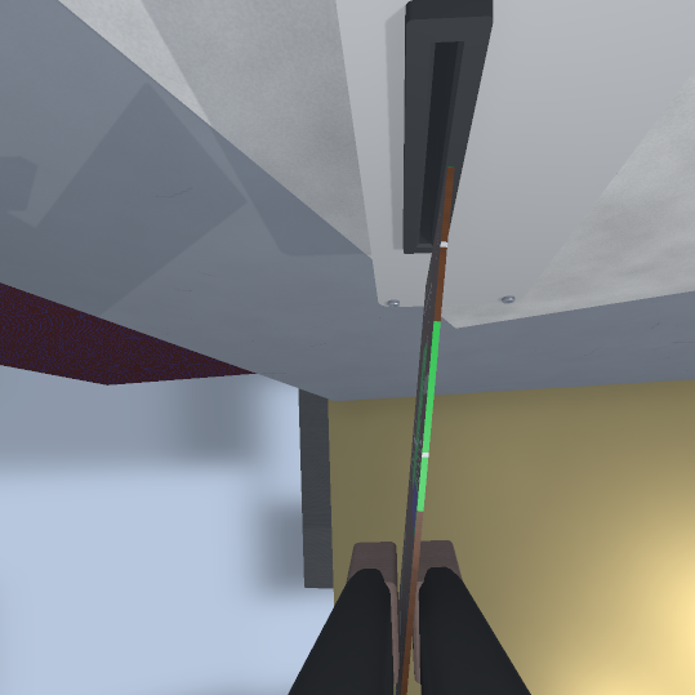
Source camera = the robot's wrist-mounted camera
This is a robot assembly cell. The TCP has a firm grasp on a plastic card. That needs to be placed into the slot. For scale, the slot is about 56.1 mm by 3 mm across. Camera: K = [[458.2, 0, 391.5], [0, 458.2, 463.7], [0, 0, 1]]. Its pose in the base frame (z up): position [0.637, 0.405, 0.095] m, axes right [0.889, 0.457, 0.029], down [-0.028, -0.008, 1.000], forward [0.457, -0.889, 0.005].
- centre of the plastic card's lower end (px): (435, 243)
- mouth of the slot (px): (432, 178)
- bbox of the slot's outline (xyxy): [418, 46, 458, 246]
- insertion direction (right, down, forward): [-0.03, -1.00, -0.01]
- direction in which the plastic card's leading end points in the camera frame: [0.08, -0.99, -0.11]
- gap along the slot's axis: 14.1 mm
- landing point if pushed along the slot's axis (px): (433, 168)
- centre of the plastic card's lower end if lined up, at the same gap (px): (434, 251)

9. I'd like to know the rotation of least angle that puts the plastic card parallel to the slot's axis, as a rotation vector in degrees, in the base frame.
[-8, 3, 0]

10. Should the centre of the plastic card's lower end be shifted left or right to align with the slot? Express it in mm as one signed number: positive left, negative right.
+0.3

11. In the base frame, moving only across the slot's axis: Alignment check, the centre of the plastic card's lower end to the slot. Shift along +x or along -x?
+x

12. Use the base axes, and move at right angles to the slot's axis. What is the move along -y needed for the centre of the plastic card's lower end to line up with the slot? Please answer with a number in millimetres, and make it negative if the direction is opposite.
+2.7

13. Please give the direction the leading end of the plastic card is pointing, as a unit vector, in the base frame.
[0.05, 0.14, -0.99]

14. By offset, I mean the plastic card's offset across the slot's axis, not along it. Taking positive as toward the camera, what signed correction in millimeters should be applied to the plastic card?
-3.0 mm

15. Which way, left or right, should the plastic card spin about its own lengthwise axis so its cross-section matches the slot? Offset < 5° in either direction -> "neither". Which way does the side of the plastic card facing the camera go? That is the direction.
neither

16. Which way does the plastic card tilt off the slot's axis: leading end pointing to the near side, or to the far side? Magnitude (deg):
5° to the near side

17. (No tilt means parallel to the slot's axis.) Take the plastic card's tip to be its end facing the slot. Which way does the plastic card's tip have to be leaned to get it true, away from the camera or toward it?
Away

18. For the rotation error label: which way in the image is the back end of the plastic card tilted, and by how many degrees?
Left, 7°

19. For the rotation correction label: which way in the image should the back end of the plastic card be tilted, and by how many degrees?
Right, 7°
